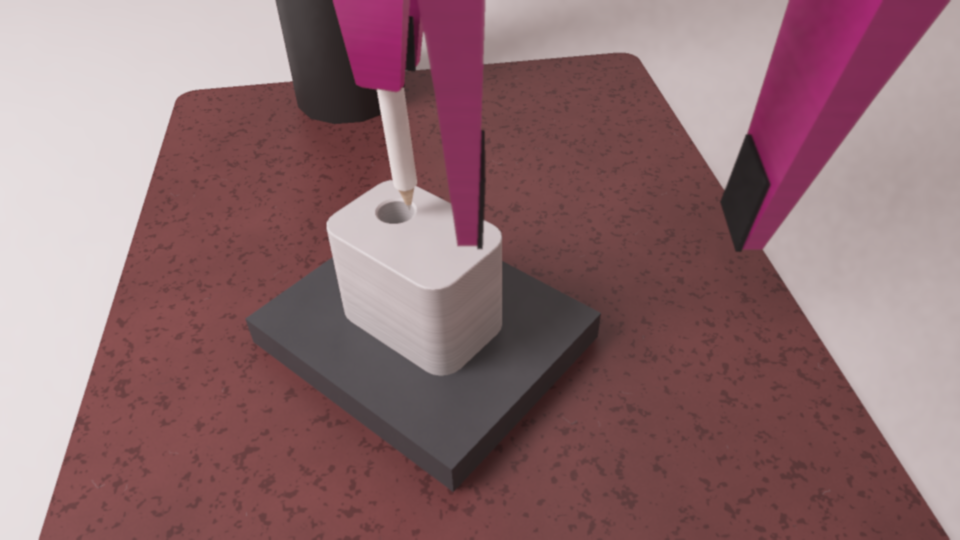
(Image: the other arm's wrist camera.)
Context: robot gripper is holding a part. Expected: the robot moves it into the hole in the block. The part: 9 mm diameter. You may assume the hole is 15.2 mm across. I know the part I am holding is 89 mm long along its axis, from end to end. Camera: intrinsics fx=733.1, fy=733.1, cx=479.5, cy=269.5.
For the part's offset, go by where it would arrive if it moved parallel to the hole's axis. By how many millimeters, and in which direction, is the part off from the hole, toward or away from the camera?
2.5 mm toward the camera

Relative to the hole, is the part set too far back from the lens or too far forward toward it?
Too far forward toward the lens, 2.5 mm.

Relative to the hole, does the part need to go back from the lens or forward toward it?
Back from the lens, 2.5 mm.

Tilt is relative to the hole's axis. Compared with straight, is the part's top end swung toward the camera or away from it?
The top end is swung toward the camera.

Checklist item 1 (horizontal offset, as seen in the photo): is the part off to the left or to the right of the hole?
Right

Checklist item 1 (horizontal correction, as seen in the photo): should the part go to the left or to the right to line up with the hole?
Left

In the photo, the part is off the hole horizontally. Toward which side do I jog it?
The left side

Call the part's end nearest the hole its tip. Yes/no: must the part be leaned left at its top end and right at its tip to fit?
no

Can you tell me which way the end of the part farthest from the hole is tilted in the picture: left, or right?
Left
